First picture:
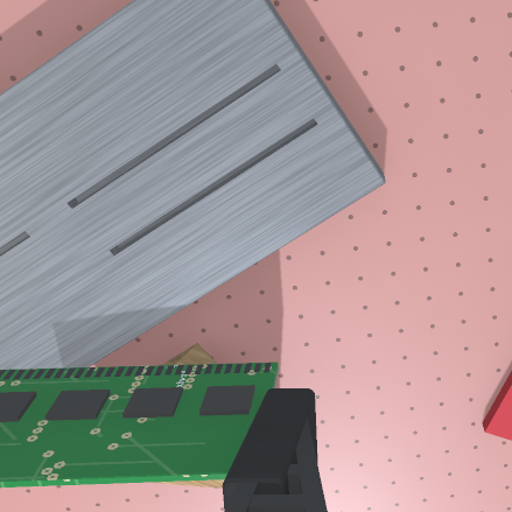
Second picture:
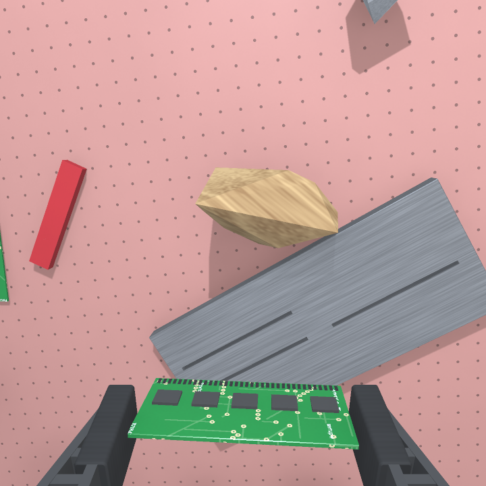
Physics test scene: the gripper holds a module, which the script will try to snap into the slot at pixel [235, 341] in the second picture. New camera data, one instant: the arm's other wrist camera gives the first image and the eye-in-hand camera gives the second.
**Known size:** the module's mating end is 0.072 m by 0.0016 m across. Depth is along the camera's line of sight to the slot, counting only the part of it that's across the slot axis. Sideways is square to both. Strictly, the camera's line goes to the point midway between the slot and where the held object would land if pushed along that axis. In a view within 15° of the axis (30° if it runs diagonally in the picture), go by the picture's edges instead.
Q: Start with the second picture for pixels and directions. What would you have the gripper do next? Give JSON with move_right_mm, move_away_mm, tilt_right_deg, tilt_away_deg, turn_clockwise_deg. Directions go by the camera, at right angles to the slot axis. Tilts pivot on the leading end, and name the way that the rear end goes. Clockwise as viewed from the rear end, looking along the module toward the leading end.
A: {"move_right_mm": -9.3, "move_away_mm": 18.5, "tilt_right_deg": -2, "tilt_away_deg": 1, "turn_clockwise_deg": -32}
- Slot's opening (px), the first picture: (211,188)
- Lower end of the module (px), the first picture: (104,369)
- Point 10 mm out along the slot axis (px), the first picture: (205,200)
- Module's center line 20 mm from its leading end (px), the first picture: (68,429)
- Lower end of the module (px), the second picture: (247,383)
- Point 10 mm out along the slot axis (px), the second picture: (233,349)
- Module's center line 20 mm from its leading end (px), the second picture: (243,413)
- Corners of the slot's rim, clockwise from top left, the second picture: (183,367), (289,311), (291,314), (184,369)
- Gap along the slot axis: 70.1 mm
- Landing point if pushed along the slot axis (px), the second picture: (258,315)
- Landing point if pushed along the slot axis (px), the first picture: (174,243)

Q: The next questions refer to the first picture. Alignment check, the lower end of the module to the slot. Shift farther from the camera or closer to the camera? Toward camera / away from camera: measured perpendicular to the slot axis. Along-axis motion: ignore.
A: Closer

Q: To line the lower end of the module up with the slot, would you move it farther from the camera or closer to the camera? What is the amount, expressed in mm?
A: 20.6 mm closer
